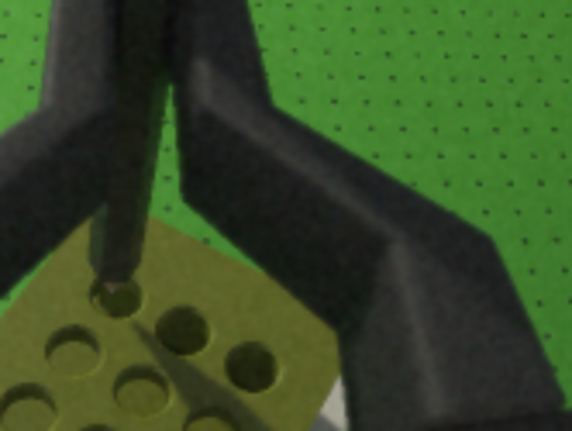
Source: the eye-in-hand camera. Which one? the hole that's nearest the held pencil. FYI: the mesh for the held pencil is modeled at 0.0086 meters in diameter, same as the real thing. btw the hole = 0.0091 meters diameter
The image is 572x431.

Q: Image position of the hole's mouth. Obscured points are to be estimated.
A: [118, 294]
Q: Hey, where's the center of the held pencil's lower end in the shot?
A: [110, 289]
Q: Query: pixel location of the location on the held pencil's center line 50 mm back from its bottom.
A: [129, 134]
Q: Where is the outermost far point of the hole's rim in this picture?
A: [120, 273]
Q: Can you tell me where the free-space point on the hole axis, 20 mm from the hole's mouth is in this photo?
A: [125, 234]
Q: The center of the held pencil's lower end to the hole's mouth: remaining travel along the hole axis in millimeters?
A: 3.5 mm
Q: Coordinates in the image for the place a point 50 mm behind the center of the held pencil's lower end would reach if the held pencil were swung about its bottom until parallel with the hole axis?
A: [130, 107]
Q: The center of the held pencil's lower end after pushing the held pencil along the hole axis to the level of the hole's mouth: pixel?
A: [109, 299]
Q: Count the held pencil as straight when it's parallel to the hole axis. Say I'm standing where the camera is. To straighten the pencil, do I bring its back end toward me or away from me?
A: Away
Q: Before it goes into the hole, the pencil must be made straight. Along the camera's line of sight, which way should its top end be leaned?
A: Away from the camera
